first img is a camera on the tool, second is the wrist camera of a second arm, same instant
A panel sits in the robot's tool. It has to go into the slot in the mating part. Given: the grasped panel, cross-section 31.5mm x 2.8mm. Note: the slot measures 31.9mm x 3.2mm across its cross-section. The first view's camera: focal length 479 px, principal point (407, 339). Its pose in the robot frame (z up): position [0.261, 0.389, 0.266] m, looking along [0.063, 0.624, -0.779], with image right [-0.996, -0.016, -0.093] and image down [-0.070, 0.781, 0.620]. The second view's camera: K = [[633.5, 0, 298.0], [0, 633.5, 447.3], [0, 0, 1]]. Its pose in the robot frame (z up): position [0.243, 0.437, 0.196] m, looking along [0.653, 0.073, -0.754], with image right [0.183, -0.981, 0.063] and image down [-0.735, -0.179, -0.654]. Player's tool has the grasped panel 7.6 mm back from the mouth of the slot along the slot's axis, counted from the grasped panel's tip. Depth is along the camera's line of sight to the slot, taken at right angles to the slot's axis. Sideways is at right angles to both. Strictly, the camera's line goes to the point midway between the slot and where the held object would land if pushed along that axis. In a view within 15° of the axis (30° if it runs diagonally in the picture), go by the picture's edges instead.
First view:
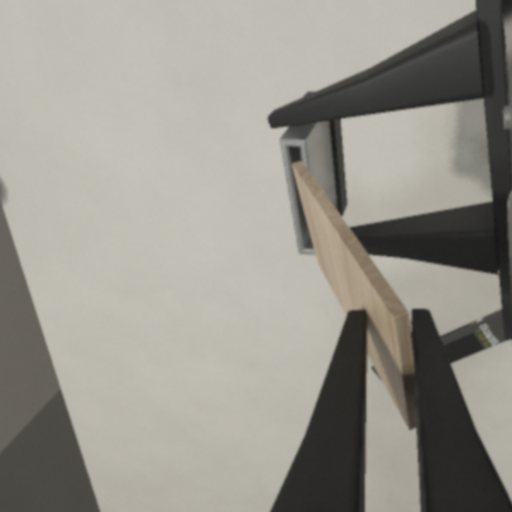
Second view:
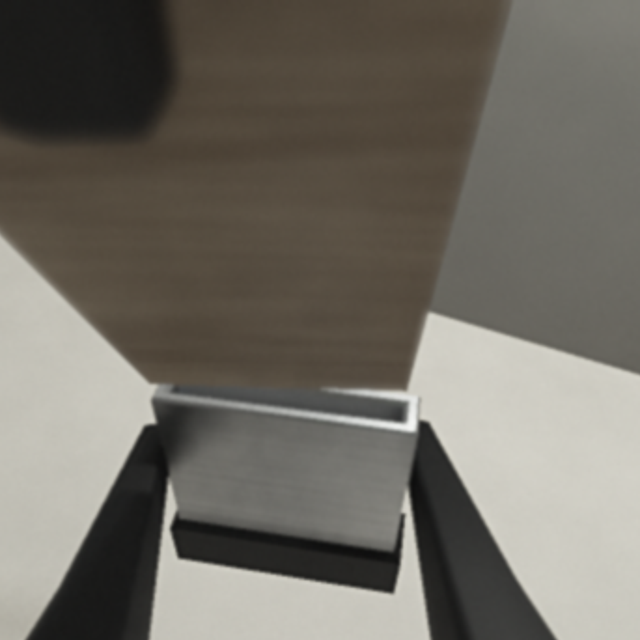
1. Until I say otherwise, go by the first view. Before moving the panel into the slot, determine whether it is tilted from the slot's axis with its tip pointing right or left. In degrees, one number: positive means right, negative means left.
-24
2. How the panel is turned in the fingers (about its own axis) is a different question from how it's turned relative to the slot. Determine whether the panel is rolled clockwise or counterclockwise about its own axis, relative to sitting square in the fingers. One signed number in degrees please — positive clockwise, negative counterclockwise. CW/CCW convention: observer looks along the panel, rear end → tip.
-6
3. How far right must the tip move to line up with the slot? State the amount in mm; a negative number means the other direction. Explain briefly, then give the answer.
Tip at (310, 216), slot at (301, 202)
Gap along the axis ≈ 7.6 mm
Pushed straight in, it lands at (316, 204)
Its miss has a component of 14.1 px right
Scale that way ≈ 3.59 px/mm
Offset = 14.1 / 3.59 = 3.9 mm
Answer: -3.9
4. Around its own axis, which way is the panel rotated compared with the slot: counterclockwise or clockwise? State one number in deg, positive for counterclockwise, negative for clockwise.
6
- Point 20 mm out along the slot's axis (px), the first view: (282, 238)
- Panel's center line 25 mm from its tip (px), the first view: (338, 261)
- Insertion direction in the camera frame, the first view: [0.09, -0.67, 0.74]
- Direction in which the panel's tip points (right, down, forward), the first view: [-0.41, -0.61, 0.68]
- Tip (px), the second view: (276, 377)
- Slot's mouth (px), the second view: (285, 396)
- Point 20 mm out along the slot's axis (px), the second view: (282, 267)
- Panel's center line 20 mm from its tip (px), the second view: (250, 305)
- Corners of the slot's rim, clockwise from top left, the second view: (176, 374), (404, 403), (403, 420), (169, 389)
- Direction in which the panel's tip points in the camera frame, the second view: [0.09, 0.22, 0.97]
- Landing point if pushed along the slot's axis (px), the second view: (278, 420)
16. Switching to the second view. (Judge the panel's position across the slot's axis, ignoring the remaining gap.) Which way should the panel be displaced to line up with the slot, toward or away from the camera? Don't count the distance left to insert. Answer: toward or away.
away
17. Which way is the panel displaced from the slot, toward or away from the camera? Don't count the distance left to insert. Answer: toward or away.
toward
